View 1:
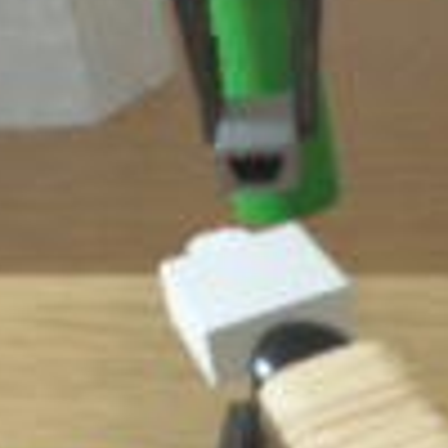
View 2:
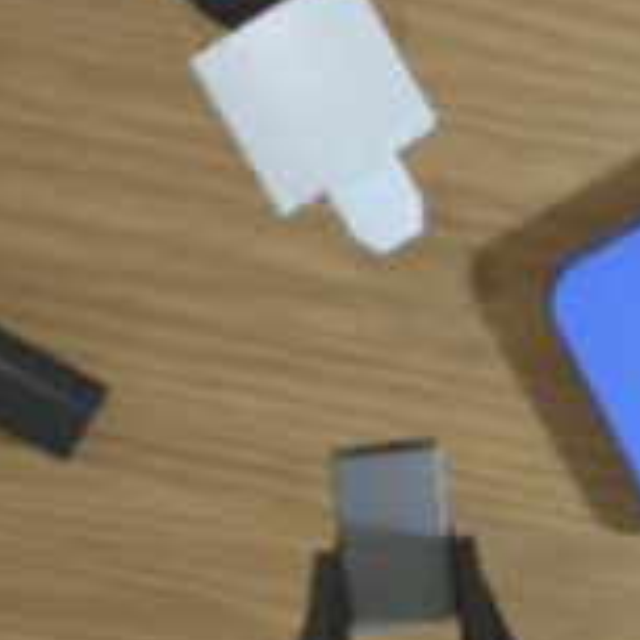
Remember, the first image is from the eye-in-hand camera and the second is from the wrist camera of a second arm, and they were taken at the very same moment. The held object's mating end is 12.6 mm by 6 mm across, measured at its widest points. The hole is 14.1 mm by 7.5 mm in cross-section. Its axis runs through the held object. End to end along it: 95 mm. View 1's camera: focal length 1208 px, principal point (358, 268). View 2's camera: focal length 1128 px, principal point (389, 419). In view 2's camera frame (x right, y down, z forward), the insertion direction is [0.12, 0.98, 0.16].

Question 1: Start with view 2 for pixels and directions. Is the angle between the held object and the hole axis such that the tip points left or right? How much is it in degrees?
right, 24°

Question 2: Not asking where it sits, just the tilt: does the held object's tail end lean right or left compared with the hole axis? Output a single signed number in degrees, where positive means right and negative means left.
-24

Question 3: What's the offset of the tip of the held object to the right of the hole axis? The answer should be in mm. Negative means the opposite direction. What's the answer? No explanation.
7

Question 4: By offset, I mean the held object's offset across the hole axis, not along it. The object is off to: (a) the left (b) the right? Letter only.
b

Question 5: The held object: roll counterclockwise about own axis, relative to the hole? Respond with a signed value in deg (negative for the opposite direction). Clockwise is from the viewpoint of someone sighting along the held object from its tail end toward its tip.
1
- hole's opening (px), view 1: (256, 169)
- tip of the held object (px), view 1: (212, 241)
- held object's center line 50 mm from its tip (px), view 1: (301, 360)
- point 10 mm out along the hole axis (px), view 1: (254, 189)
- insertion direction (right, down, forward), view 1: [-0.01, -0.53, 0.85]
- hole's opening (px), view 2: (383, 448)
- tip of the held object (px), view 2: (400, 242)
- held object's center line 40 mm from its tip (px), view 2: (273, 25)
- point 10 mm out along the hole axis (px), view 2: (376, 391)
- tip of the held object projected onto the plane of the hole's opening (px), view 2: (424, 445)
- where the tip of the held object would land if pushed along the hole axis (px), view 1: (226, 166)
